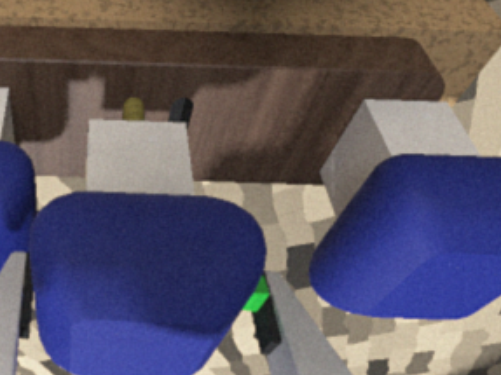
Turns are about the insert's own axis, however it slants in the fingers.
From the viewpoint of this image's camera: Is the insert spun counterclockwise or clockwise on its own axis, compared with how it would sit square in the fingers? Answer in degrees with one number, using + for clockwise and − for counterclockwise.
-4
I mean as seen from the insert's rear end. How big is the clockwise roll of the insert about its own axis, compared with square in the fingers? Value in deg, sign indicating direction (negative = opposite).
-4
